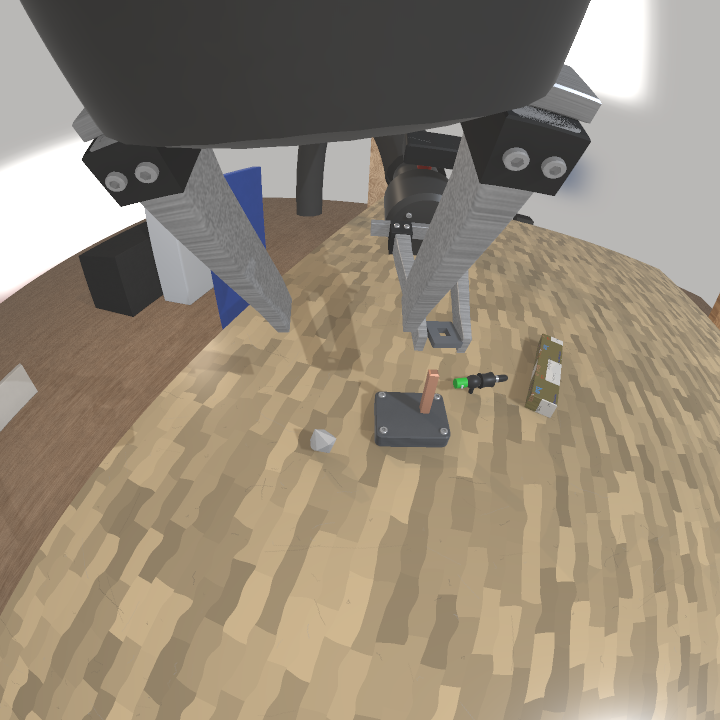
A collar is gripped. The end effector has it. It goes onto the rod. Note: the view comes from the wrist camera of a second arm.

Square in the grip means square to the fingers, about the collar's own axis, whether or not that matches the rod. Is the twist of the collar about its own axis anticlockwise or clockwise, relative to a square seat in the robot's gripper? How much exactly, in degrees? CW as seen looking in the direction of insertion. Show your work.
Across its lower end, its midline runs from (427, 336) to (455, 336)
Square in the fingers, that would run from (426, 334) to (456, 339)
So it's rolled about 12° anticlockwise
Final answer: Anticlockwise, 12 deg
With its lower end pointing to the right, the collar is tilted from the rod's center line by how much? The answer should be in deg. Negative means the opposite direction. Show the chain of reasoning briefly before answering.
Lower end at (441, 336)
10 mm back along its center line: (446, 325)
If it were straight, that would be at (444, 323)
The difference has a component of 2.5 px to the right
At about 1.57 px/mm, that's 2.5 / 1.57 = 1.6 mm
Its top leans asin(1.6 / 10) = 9° that way, so its lower end points to the left
Final answer: -9
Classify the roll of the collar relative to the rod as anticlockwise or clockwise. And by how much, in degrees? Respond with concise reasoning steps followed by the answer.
Across its lower end, its midline runs from (427, 336) to (455, 336)
Matched to the rod, that would run from (426, 334) to (456, 339)
So it's rolled about 12° anticlockwise
Final answer: Anticlockwise, 12 deg
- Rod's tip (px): (434, 371)
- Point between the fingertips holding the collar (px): (442, 345)
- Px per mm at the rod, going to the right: 1.4
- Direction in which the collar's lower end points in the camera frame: [-0.17, 0.68, 0.71]
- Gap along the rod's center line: 27.9 mm
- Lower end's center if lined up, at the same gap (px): (441, 338)
